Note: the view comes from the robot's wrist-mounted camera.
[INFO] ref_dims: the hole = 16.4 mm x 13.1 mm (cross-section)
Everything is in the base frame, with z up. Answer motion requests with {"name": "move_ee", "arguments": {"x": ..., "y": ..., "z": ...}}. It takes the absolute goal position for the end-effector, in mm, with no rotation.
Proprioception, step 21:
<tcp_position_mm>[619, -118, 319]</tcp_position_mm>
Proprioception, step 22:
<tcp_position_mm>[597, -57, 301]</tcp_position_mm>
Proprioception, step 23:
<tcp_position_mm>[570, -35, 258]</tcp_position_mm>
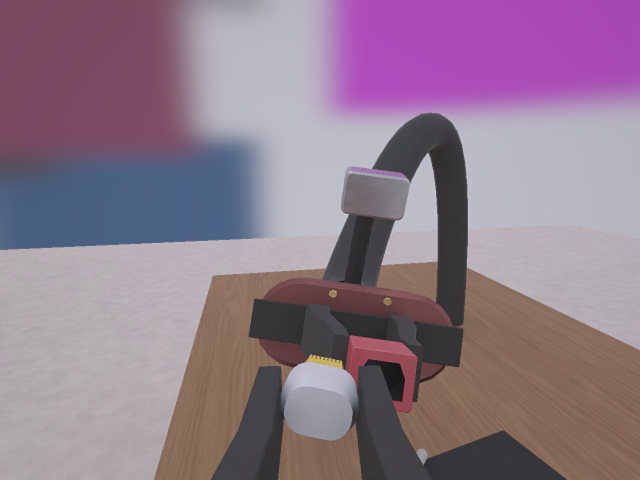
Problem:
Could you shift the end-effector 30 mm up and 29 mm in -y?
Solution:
{"name": "move_ee", "arguments": {"x": 570, "y": -64, "z": 288}}
